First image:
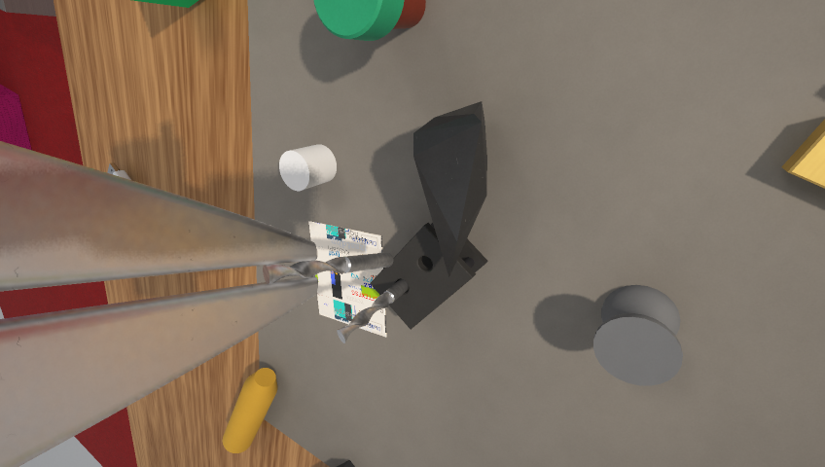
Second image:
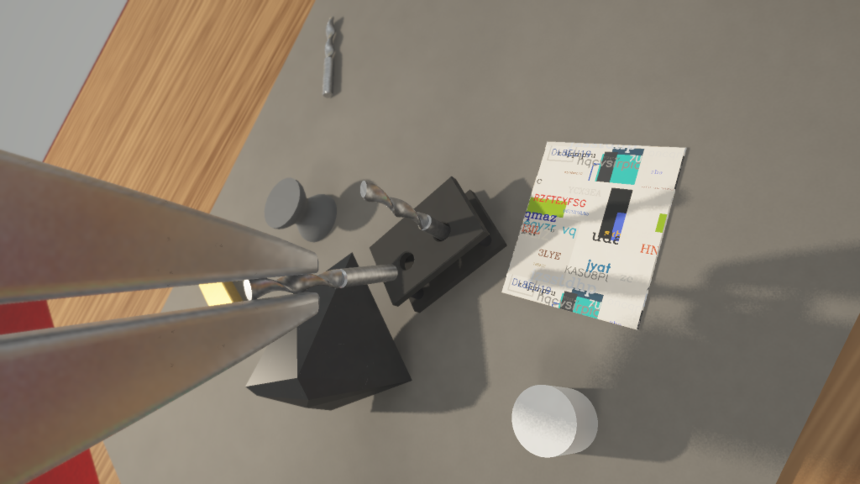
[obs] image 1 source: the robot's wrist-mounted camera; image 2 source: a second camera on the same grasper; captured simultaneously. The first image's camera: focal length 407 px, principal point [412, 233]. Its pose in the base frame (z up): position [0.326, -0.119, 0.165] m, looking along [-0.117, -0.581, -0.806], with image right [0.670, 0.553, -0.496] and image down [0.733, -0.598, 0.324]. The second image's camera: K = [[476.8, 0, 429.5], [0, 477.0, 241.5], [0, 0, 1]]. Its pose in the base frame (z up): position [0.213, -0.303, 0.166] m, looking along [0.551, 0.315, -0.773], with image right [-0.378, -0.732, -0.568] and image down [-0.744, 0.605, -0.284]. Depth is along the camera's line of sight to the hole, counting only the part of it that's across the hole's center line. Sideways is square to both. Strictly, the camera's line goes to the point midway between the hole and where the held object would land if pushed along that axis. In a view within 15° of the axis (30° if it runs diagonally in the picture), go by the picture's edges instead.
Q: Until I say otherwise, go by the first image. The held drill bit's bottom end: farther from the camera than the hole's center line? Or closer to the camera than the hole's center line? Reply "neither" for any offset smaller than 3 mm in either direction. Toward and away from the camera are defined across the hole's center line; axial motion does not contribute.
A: neither
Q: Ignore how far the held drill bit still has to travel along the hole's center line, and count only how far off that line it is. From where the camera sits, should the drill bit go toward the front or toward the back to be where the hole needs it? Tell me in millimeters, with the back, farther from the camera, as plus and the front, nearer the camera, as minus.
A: -2 mm
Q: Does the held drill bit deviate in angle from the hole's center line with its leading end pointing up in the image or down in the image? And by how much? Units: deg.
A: Down, 16.2°
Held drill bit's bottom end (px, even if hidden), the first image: [388, 259]
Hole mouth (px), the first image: [424, 263]
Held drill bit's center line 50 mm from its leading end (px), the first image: [294, 271]
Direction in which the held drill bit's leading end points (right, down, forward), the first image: [0.56, -0.02, 0.83]
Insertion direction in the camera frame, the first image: [0.50, -0.32, 0.81]
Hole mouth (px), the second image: [406, 260]
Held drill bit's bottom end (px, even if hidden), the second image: [392, 272]
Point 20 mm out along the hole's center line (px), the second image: [373, 247]
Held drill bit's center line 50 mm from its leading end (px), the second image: [280, 285]
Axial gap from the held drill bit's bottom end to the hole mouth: 16 mm
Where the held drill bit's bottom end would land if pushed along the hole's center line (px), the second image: [417, 281]
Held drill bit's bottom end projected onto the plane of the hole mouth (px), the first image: [407, 246]
